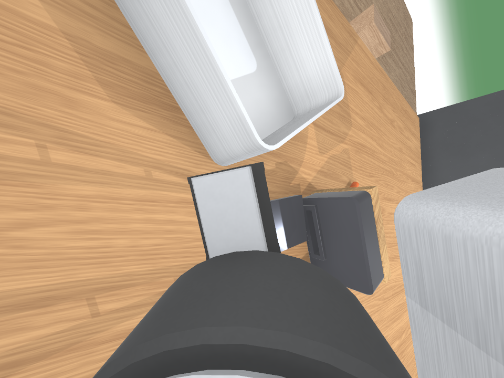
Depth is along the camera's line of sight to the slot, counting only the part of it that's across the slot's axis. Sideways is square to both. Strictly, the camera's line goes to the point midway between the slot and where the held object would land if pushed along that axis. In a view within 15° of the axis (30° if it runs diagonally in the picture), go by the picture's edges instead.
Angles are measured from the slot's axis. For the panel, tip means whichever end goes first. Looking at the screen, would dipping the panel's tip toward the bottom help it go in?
No
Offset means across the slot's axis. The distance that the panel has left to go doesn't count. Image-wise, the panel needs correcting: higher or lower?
Lower
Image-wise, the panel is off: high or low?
High
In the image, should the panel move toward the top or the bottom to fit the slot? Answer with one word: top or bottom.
bottom
